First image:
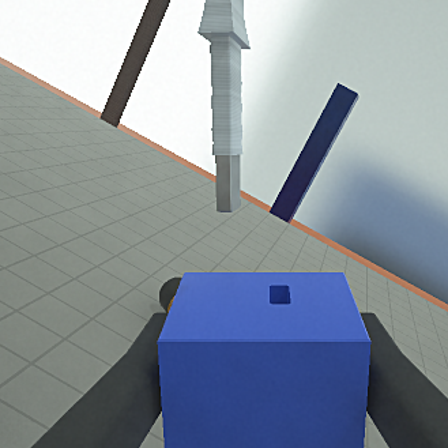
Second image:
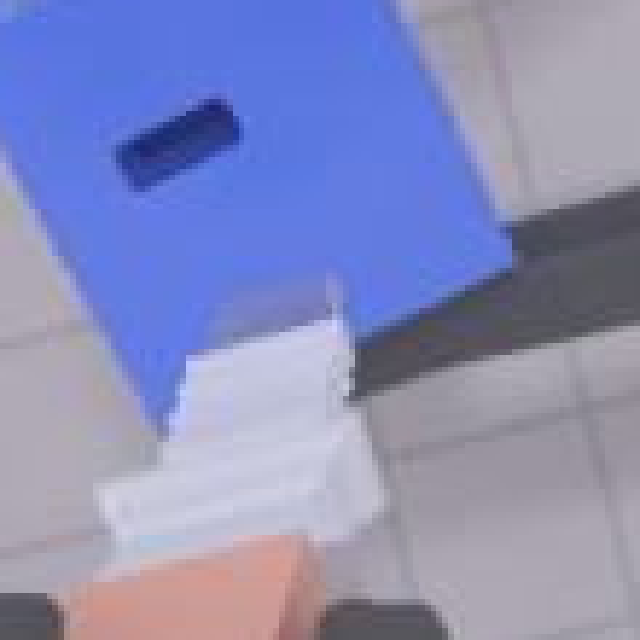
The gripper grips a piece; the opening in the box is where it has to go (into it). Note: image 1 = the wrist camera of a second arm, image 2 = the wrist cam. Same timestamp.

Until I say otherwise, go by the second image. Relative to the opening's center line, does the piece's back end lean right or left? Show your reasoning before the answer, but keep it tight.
Tip at (283, 305)
30 mm back along its center line: (241, 493)
If it were straight, that would be at (300, 463)
The difference has a component of 60.6 px left
At about 16.54 px/mm, that's 60.6 / 16.54 = 3.7 mm
Its back end leans asin(3.7 / 30) = 7° that way, so its tip points right
So: left

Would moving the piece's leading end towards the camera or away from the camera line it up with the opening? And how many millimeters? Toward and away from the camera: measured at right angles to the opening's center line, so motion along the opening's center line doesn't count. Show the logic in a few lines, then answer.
The second image: tip at (283, 305), opening at (178, 144)
The first image: tip at (229, 209), opening at (279, 294)
Let g be the gap along the axis, d the offset away from the second image's camera, and s the offset to the right in the second image
s ≈ 7.4 mm
In the second image it looks 11.3 mm out along the axis: 0.25 g + 0.96 d - 0.08 s = 11.3
In the first image it looks 15.8 mm out along the axis: 0.92 g + 0.16 d - 0.36 s = 15.8
Solving: g = 18.8 mm, d = 7.5 mm
So: towards, 7.5 mm

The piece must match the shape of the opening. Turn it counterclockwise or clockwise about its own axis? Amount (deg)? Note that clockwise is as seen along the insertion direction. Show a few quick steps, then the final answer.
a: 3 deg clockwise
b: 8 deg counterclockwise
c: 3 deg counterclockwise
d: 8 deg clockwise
Across its tip, its midline runs from (229, 320) to (338, 289)
Matched to the opening, that would run from (233, 327) to (335, 282)
So it's rolled about 8° clockwise
So: b

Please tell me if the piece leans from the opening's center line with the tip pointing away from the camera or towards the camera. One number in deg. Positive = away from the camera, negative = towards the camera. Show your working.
If it were straight, the piece would be seen about 19° from end-on
It's seen about 23° from end-on
Its back end leans 23 - 19 = 4° away from the camera, so its tip points towards the camera
So: -4

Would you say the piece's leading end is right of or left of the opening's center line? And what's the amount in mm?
right, 7.4 mm

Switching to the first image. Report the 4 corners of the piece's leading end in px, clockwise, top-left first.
(216, 212), (226, 207), (240, 207), (231, 212)

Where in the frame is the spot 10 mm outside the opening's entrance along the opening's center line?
(280, 248)

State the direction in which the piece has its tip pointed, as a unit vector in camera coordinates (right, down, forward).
[0.01, 0.99, 0.17]

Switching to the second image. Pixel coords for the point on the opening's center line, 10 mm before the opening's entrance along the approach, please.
(177, 178)

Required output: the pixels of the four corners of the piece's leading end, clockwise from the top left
(223, 303), (332, 272), (344, 307), (236, 337)

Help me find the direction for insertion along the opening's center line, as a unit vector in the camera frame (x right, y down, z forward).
[-0.01, -0.34, 0.94]

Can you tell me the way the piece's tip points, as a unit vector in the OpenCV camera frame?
[0.11, -0.40, 0.91]

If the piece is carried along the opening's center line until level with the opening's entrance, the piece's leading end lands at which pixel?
(275, 229)

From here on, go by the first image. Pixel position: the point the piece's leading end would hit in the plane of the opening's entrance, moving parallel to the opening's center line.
(230, 301)
